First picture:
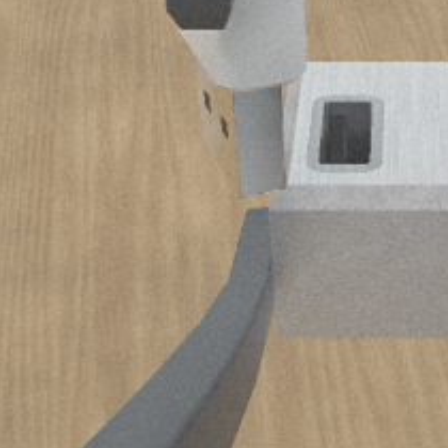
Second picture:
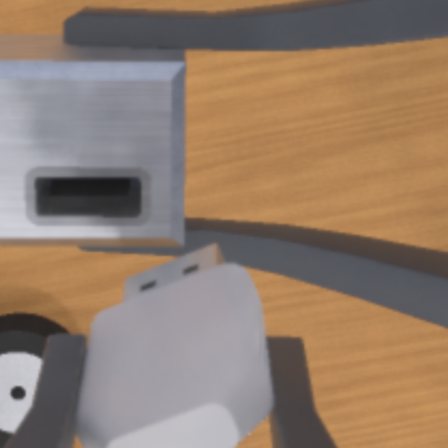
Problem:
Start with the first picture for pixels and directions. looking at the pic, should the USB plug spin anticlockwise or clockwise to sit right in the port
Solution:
clockwise

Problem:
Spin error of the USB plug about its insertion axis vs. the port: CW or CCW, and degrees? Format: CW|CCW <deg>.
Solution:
CCW 23

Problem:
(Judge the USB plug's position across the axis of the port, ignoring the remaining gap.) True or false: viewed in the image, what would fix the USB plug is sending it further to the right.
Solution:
True

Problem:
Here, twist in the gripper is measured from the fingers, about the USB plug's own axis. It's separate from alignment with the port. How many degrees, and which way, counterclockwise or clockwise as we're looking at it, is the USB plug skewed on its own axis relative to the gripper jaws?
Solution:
23 degrees counterclockwise

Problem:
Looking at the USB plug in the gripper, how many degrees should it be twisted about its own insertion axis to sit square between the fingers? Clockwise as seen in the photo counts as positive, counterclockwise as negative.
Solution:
23°

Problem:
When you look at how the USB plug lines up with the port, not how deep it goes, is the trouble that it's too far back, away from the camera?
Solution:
No

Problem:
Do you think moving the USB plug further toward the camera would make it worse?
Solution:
Yes
